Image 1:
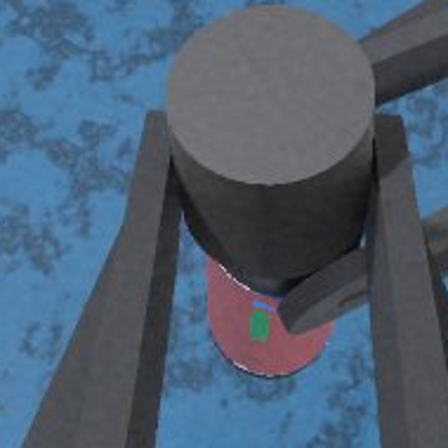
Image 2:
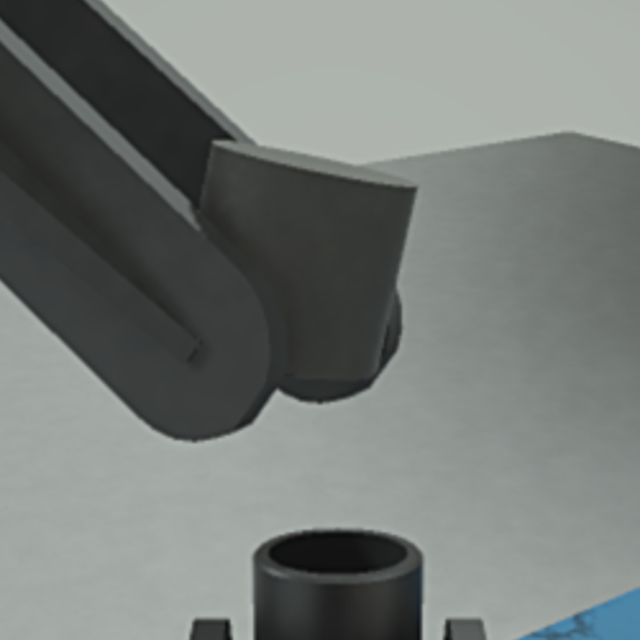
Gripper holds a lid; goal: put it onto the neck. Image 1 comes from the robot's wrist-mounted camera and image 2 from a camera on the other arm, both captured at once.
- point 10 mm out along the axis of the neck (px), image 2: [337, 459]
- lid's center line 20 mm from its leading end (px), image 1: [270, 93]
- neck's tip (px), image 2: [337, 552]
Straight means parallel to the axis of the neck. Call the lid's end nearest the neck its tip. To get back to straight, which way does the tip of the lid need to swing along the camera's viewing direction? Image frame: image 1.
Away from the camera
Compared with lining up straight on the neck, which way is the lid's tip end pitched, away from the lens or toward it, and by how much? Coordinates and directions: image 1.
Toward the lens, 11°
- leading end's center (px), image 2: [276, 351]
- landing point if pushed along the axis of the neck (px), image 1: [269, 238]
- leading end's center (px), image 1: [275, 189]
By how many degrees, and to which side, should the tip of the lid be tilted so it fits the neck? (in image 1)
5° to the left
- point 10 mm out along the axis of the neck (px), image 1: [295, 144]
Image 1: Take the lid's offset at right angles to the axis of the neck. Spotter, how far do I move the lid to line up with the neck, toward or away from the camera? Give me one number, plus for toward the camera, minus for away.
-9.4 mm
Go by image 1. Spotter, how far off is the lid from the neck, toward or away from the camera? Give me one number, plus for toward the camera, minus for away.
+9.4 mm
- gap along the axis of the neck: 20.2 mm
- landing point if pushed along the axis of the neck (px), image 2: [277, 532]
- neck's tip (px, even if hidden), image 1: [291, 170]
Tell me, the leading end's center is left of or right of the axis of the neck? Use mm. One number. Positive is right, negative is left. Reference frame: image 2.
-6.5
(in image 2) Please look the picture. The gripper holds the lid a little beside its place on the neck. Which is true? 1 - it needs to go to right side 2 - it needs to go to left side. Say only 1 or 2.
1
